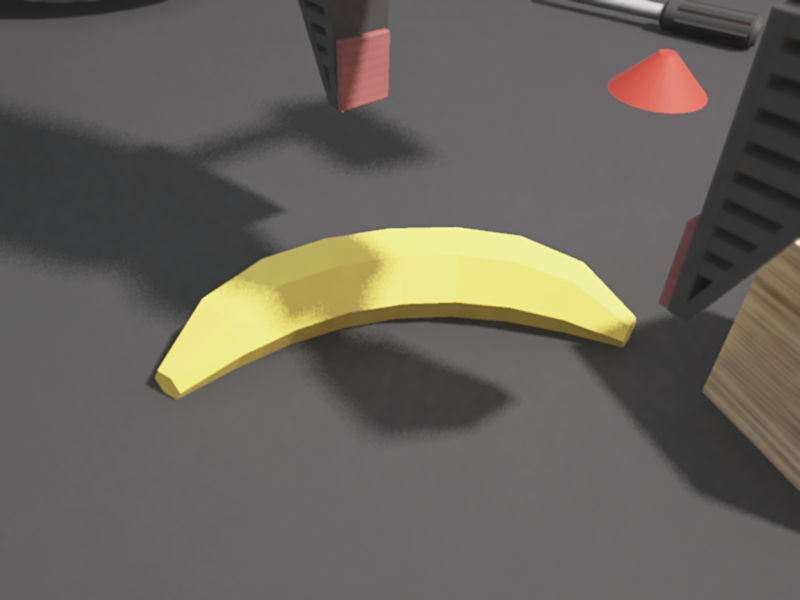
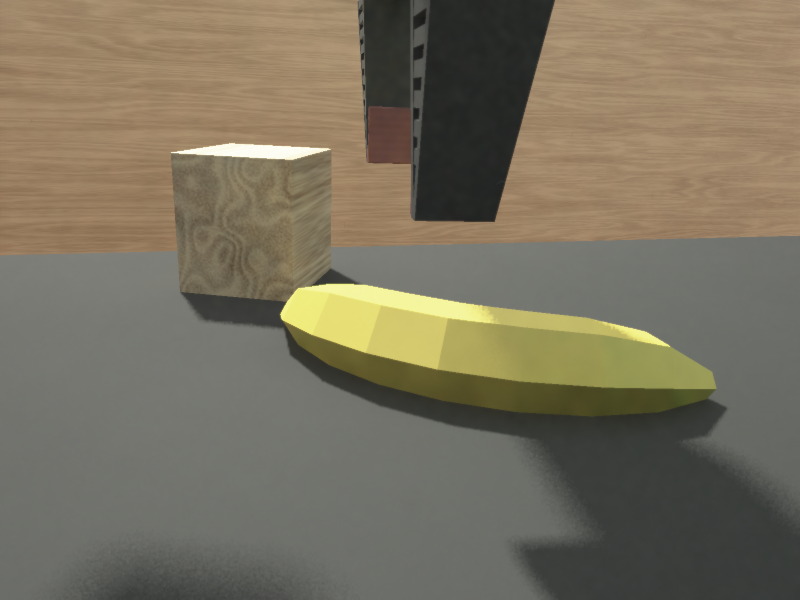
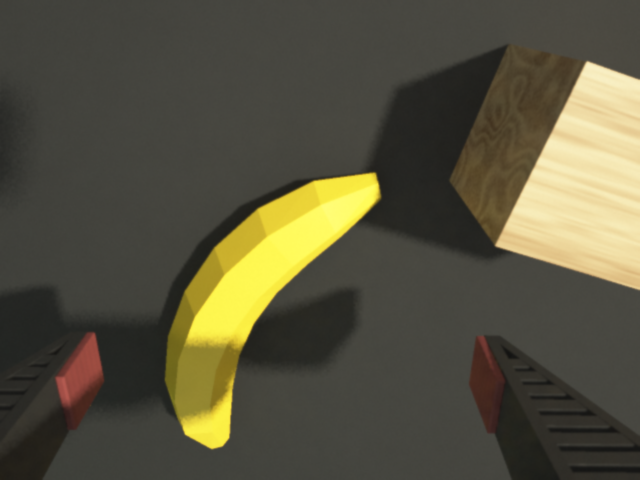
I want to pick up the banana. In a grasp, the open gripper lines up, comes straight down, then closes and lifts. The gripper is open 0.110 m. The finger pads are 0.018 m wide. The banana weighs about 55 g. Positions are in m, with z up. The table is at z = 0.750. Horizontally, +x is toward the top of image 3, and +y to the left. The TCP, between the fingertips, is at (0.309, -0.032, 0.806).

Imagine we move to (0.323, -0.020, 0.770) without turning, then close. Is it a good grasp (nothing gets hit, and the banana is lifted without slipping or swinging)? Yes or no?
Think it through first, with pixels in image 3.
Open fingertips: (99, 258) and (417, 261)
Their height above the table: 0.020 m
Way in: clear.
The fingers overlap it by 0.005 m from their tips.
They meet a corner or a slope.
That's too steep for friction to hold.
Answer: No
